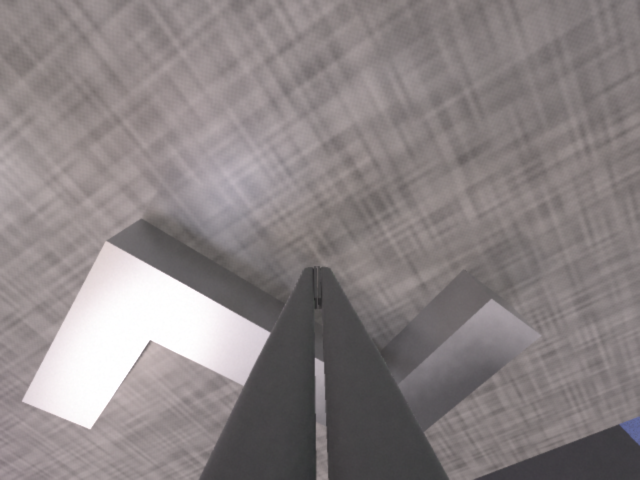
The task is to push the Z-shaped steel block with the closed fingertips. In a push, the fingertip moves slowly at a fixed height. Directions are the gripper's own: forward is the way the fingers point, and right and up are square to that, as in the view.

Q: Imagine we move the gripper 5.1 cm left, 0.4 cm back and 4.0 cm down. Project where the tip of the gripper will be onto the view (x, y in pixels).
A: (203, 355)

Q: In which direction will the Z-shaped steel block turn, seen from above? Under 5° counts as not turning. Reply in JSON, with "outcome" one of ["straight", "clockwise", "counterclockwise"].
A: {"outcome": "counterclockwise"}
